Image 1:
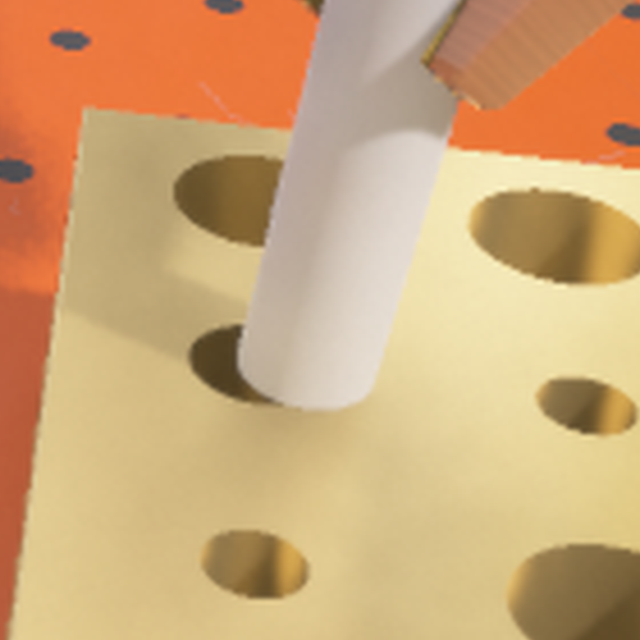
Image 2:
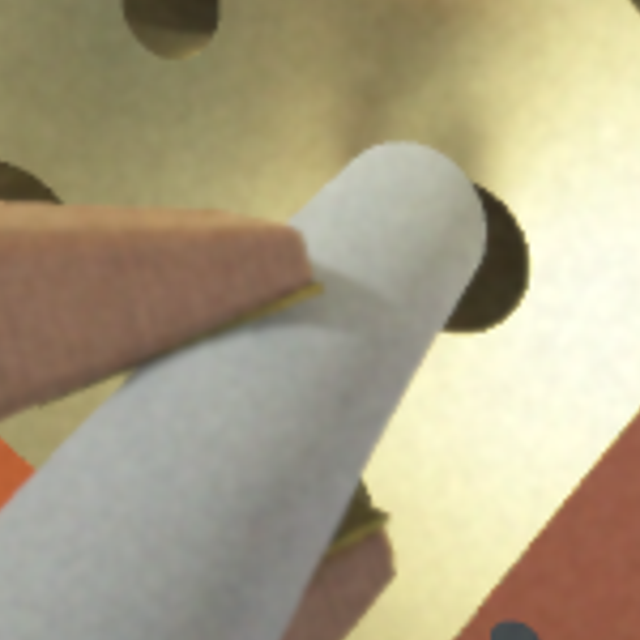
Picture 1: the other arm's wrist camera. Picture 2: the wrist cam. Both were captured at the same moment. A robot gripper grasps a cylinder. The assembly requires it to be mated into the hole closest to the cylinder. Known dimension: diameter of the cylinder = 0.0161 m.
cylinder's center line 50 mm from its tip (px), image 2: (248, 432)
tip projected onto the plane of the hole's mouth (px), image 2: (409, 221)
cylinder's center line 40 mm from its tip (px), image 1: (388, 64)
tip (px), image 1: (305, 366)
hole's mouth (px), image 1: (258, 364)
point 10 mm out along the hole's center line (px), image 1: (275, 292)

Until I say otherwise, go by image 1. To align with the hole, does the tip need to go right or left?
left

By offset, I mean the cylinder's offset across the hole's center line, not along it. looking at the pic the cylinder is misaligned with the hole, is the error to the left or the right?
to the right
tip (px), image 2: (408, 223)
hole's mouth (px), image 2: (451, 257)
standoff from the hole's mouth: 1 mm
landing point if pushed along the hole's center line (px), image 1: (305, 370)

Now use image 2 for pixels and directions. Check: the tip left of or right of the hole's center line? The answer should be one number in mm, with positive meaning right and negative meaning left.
-4
